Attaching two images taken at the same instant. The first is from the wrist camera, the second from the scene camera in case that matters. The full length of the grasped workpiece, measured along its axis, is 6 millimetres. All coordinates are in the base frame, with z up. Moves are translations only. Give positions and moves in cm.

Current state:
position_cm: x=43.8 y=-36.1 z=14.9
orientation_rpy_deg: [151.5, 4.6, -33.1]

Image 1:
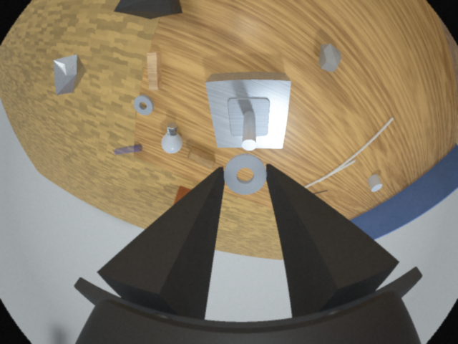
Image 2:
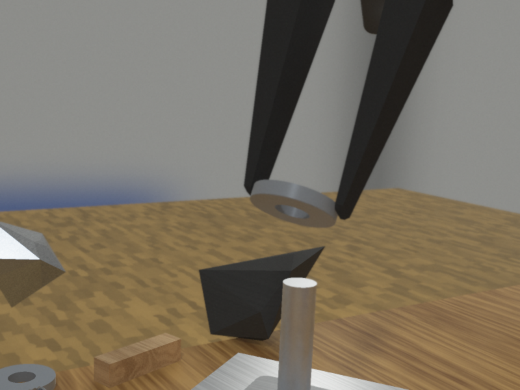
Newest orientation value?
[151.5, 4.6, -33.1]
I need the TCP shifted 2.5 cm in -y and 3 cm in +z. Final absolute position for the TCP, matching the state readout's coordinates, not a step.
x=43.8 y=-38.6 z=17.9
